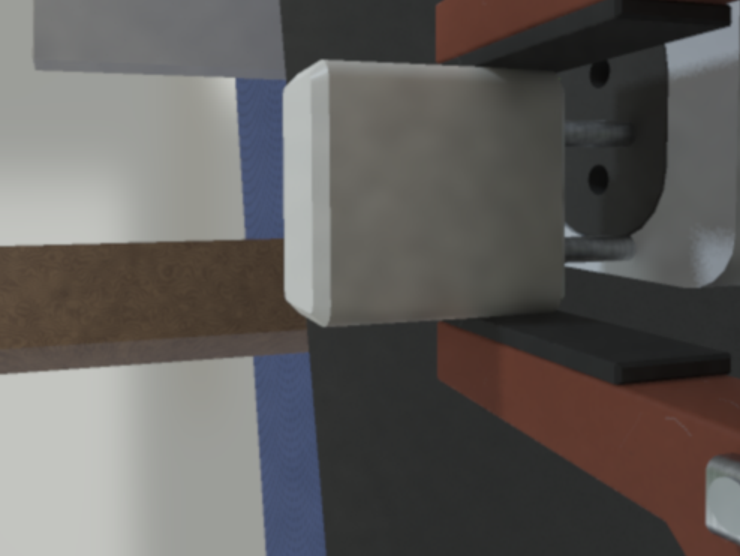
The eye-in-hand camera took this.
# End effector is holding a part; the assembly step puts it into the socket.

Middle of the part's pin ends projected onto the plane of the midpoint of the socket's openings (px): (629, 191)
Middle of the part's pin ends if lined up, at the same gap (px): (598, 126)

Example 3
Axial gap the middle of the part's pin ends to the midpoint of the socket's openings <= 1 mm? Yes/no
Yes
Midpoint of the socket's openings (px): (598, 126)

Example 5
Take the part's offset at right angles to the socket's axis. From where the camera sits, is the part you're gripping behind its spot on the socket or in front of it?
In front

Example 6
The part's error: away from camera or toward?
Toward the camera.
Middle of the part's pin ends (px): (628, 191)
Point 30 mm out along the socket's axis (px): (446, 123)
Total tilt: 0°
